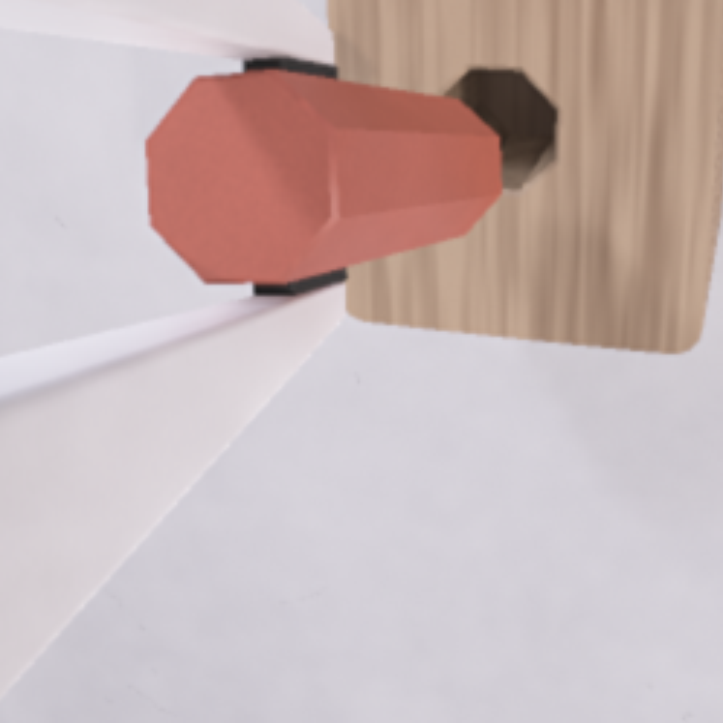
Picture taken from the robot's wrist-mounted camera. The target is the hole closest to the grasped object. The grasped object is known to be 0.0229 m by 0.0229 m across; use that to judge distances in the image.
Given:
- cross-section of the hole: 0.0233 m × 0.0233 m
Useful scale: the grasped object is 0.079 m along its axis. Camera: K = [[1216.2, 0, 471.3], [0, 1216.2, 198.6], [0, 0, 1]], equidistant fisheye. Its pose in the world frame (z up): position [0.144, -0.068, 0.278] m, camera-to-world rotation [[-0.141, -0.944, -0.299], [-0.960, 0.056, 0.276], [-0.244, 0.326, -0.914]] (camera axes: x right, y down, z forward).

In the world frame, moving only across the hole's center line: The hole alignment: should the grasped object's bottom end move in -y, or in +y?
-y
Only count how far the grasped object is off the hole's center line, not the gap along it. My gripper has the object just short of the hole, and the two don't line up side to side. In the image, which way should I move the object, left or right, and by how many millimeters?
Right, 4 mm
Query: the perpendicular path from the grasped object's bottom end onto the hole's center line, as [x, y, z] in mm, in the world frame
[-0.8, -4.4, 0.0]
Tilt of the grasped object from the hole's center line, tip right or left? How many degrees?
1 degree right
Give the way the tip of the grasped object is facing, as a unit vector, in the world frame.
[-0.29, 0.03, -0.96]
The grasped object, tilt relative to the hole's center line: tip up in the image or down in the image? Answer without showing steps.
Down
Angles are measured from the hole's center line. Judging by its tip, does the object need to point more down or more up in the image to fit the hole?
up
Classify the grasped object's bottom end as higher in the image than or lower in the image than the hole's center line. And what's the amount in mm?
0 mm
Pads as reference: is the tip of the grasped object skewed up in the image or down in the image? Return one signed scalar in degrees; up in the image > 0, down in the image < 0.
0
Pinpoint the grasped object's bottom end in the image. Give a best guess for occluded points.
(435, 168)
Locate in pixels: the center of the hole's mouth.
(494, 131)
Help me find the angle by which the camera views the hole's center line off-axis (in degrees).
21
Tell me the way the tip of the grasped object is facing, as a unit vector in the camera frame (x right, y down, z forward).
[0.25, -0.04, 0.97]
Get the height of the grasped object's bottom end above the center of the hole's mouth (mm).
25
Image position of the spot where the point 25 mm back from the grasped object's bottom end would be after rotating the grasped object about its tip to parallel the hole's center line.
(390, 218)
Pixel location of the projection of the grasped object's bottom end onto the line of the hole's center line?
(461, 171)
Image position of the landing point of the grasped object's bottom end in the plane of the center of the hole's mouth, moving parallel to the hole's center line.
(471, 128)
